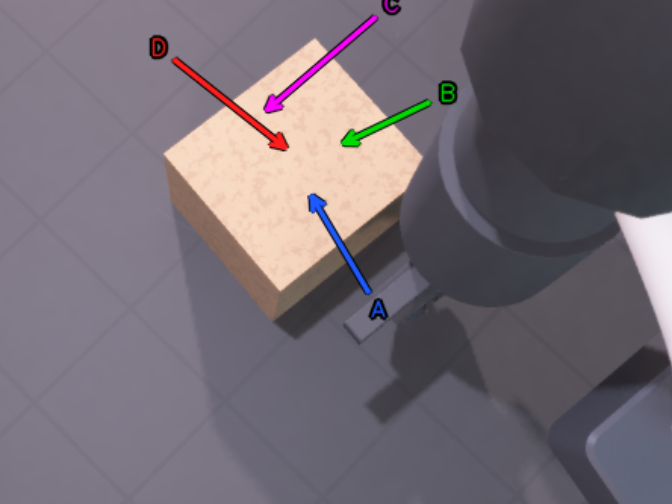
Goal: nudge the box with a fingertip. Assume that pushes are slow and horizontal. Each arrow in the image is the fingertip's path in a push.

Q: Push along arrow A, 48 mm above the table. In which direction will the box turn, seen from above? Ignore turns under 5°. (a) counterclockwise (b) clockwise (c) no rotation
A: c
